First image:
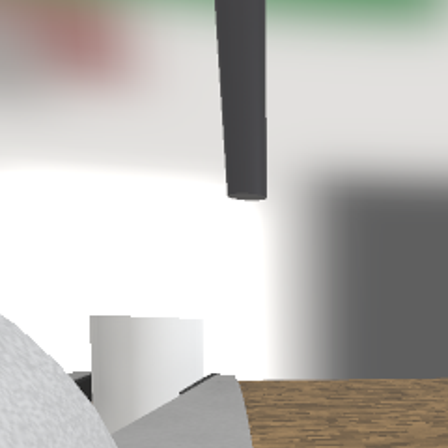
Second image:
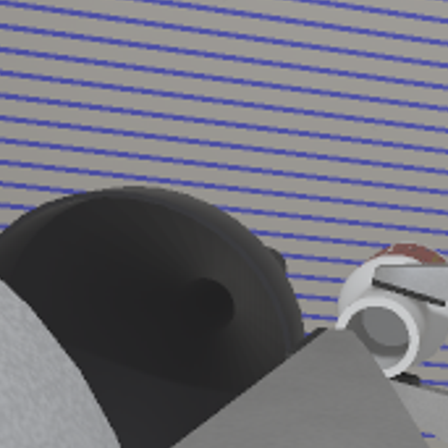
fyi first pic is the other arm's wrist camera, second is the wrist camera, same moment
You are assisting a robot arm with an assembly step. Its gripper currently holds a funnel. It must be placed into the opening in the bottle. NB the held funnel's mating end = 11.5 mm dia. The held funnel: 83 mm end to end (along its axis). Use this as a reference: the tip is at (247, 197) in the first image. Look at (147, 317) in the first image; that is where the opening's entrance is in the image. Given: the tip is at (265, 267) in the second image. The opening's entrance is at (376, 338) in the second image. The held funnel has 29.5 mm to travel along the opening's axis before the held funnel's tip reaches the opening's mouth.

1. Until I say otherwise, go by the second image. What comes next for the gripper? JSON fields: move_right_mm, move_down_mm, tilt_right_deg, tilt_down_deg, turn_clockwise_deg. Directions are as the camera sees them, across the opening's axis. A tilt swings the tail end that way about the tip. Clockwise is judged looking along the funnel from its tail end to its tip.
{"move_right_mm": 19.7, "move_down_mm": 21.9, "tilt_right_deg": -1, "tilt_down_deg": -2, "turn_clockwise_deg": 0}

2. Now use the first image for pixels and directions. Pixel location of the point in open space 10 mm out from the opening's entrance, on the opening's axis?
(146, 267)

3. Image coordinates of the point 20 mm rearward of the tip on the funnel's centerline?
(243, 107)

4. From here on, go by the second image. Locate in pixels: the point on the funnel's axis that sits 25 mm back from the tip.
(237, 285)

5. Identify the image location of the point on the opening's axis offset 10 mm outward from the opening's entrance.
(371, 346)

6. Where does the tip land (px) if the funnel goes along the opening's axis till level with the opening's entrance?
(294, 253)

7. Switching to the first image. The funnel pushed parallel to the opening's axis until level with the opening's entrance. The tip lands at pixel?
(248, 322)
